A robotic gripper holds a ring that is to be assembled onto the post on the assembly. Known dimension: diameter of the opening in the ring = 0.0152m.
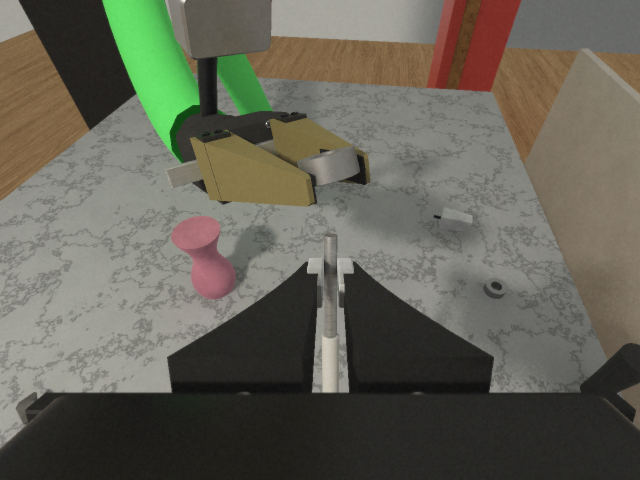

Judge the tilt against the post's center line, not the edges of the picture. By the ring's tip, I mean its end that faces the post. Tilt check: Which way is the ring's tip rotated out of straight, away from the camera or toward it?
The tip is rotated 2.4° away from the camera.

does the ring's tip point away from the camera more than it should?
yes

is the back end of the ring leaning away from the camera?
no

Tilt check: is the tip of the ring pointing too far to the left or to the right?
right

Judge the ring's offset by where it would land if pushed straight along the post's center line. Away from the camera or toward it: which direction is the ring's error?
Toward the camera.

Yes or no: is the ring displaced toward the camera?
Yes
